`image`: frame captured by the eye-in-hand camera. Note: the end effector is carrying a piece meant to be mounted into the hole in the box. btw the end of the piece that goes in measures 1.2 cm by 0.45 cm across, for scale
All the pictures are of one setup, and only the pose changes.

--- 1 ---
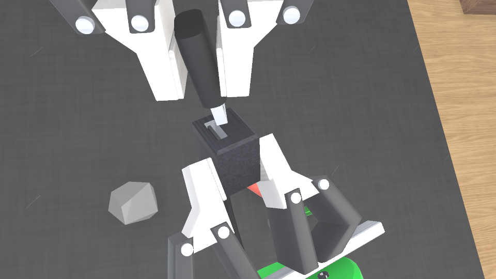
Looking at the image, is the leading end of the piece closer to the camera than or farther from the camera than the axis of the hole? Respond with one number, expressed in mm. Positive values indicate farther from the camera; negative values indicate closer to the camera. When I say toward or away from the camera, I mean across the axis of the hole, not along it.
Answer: 4

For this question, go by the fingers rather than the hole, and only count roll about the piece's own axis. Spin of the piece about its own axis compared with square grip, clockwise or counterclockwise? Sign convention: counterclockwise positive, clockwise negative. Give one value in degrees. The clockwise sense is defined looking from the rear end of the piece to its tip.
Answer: 6
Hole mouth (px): [215, 129]

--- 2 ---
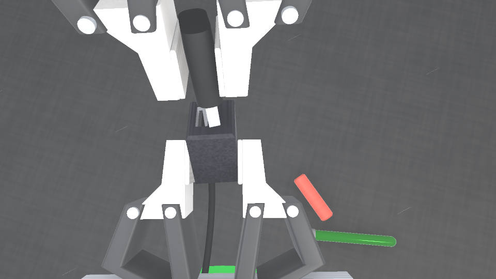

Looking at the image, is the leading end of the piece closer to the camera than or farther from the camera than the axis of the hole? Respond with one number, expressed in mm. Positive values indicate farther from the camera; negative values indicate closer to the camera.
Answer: -2

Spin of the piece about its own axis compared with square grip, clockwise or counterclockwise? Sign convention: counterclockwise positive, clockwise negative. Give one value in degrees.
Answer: 10
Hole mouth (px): [202, 116]

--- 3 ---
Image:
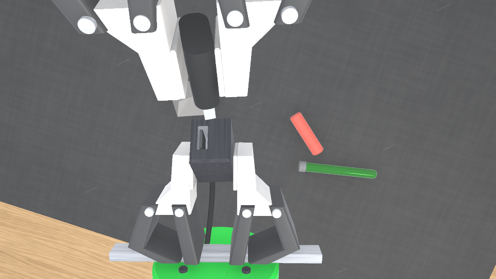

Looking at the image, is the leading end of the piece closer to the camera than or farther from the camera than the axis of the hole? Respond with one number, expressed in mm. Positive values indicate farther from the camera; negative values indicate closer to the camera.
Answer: 1

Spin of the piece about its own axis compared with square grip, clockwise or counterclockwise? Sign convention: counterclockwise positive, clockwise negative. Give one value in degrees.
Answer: 10
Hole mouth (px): [202, 137]

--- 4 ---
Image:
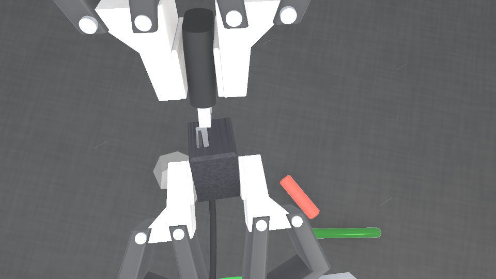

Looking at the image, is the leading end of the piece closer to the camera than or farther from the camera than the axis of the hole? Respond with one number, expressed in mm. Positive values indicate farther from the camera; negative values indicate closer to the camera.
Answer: 2

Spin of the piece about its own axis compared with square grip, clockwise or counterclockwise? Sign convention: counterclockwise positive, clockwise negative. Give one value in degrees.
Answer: 0
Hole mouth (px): [202, 136]

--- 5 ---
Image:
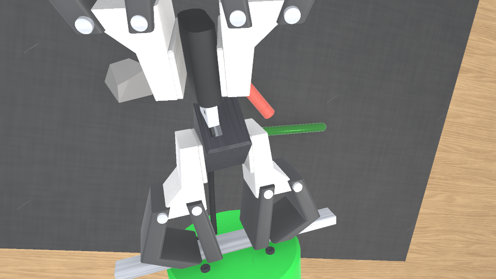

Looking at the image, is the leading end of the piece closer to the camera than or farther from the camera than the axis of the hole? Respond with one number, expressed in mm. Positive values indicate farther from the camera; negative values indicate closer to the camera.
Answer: 1

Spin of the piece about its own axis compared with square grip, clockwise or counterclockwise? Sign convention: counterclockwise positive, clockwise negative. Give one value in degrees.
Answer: 20
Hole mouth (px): [213, 122]
